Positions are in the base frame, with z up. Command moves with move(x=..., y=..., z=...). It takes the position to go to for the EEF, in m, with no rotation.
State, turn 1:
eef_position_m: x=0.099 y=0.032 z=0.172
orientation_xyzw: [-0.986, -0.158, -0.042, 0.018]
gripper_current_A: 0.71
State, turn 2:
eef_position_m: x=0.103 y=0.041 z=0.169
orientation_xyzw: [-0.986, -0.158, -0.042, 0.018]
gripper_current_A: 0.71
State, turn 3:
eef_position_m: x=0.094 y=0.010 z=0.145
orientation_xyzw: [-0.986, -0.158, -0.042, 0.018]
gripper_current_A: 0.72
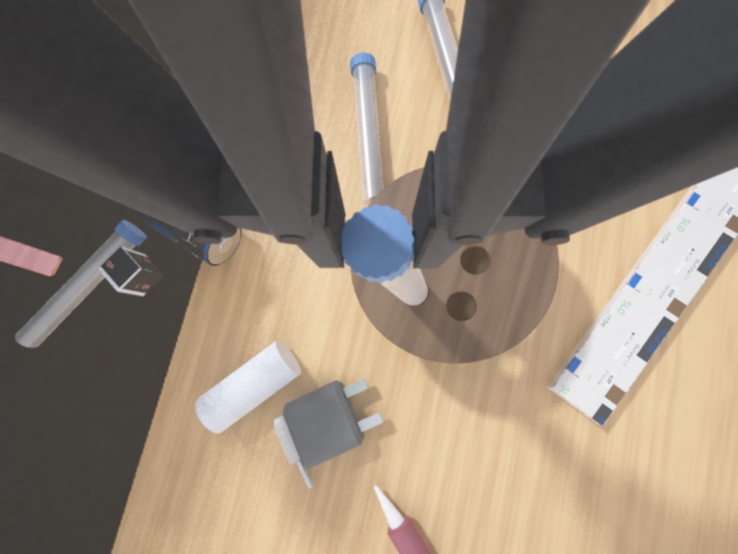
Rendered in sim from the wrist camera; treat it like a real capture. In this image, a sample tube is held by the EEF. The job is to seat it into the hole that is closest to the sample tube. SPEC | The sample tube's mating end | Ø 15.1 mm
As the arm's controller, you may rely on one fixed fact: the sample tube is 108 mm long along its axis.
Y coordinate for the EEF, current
0.010 m

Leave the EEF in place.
move(x=0.094, y=0.010, z=0.145)

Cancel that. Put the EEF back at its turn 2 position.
move(x=0.103, y=0.041, z=0.169)
